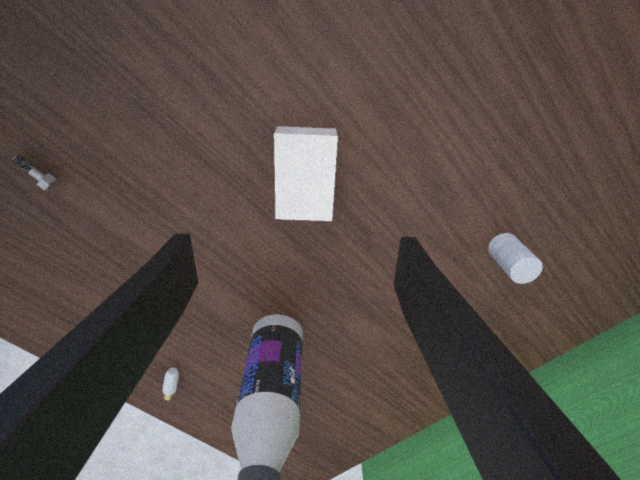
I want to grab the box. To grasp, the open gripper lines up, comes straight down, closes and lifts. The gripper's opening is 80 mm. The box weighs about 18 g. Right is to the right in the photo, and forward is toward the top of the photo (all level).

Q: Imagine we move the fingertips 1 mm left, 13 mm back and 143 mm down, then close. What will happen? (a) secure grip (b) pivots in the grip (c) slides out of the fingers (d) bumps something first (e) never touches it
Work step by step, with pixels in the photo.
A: Open fingertips: [252, 174] and [356, 176]
Their height above the table: 16 mm
Way in: clear.
The fingers overlap it by 9 mm from their tips.
Width at the pads: 44 mm
Once gripped, the pads press on it head-on.
Weight: about 18 g
Center of mass: [305, 174], 0 mm horizontally from the middle of where it's gripped
The pads can hold that.
Answer: a
